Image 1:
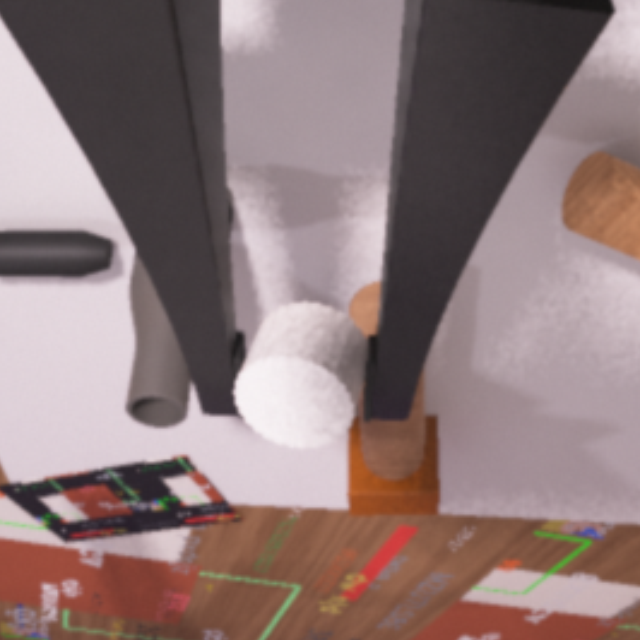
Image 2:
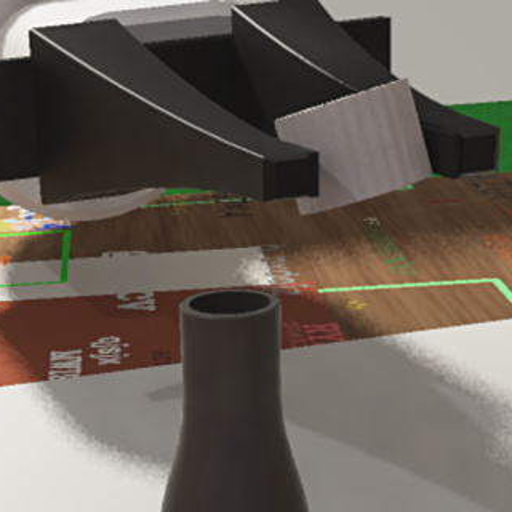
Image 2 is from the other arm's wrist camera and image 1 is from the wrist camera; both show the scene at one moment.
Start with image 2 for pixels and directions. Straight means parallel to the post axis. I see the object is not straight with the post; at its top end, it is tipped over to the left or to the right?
It is tipped to the left.

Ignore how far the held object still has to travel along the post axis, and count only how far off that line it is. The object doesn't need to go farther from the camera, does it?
No, it doesn't.

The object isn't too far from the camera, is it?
Yes, it is.

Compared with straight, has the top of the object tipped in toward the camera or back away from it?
It has tipped 9 degrees back away from the camera.

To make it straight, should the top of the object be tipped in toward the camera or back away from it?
It should be tipped 9 degrees in toward the camera.

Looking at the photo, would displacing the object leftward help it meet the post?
Yes

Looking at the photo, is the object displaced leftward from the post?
No

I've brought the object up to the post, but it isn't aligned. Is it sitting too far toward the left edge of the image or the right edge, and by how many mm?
The right edge, 19.0 mm
